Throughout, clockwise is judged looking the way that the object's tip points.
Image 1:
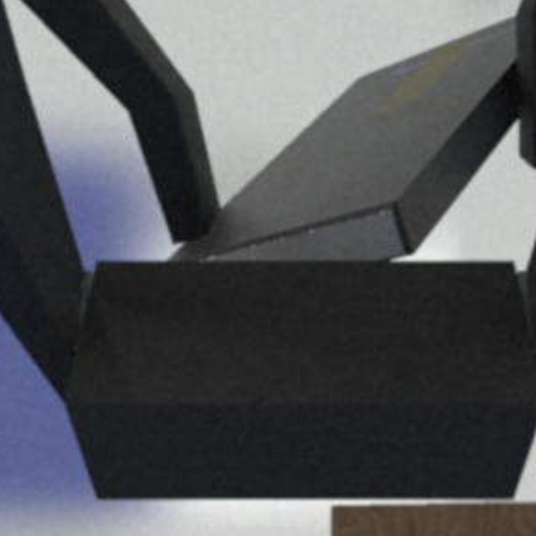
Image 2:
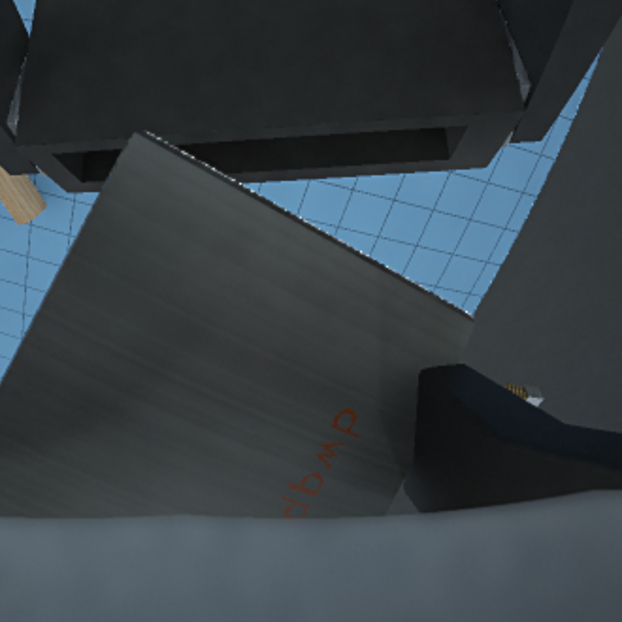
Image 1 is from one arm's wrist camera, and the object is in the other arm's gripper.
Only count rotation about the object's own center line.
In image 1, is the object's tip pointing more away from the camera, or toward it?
toward

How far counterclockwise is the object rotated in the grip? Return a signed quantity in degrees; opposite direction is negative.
-14

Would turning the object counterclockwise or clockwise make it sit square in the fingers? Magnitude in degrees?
counterclockwise, 14°
